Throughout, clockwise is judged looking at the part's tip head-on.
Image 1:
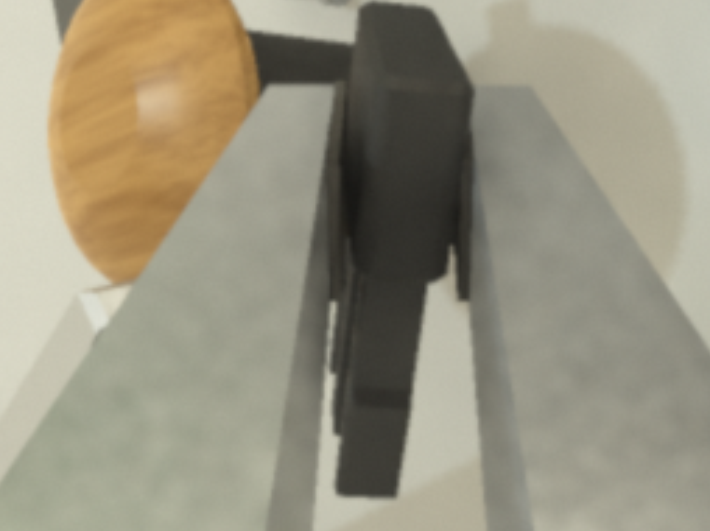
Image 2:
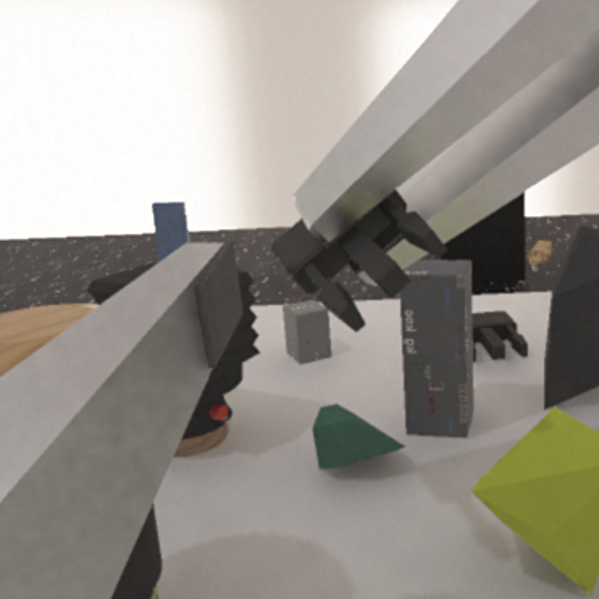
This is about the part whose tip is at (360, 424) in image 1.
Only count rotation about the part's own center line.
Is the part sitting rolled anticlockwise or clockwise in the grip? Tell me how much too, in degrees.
4.8 degrees clockwise

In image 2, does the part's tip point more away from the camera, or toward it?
Toward

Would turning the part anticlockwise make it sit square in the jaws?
Yes
